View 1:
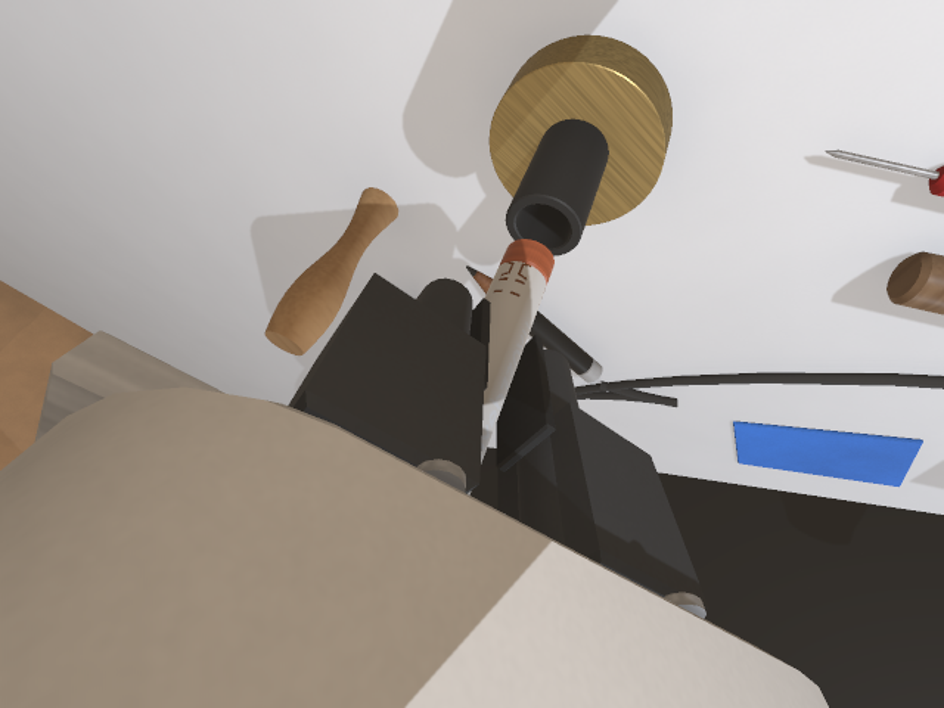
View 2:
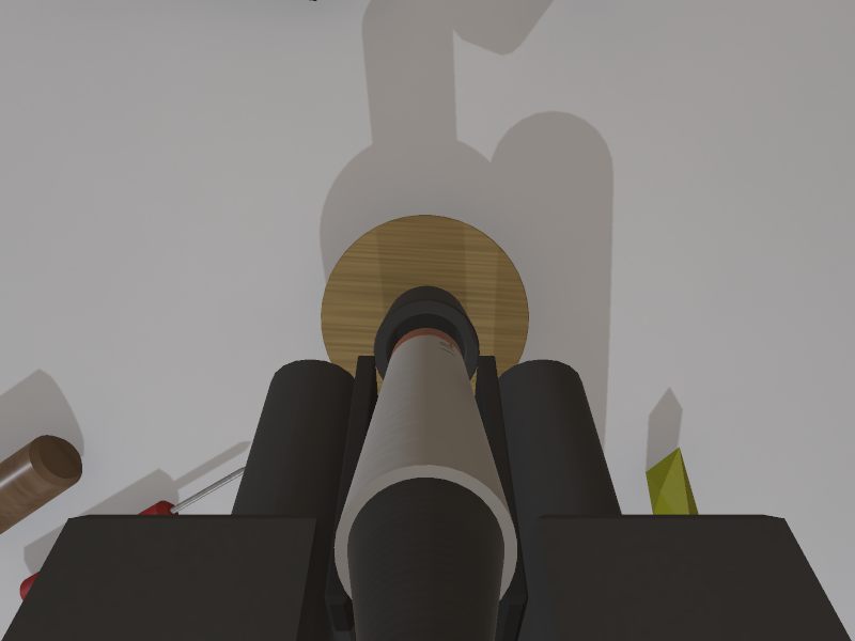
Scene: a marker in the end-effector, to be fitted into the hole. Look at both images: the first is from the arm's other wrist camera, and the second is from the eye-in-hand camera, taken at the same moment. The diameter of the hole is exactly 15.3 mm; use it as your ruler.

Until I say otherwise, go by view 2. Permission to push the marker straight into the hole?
Yes. It's lined up and straight, so push it straight in.

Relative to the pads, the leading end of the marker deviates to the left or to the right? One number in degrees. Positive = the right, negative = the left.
0

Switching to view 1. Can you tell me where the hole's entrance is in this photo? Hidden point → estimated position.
[542, 228]

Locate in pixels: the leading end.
[531, 255]

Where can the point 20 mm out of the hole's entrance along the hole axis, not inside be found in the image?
[519, 283]

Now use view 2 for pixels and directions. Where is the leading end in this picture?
[426, 362]

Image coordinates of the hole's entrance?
[426, 351]

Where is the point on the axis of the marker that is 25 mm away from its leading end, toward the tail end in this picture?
[426, 401]

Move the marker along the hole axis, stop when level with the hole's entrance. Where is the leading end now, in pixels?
[426, 351]

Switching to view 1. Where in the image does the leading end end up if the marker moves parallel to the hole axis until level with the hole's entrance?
[542, 228]
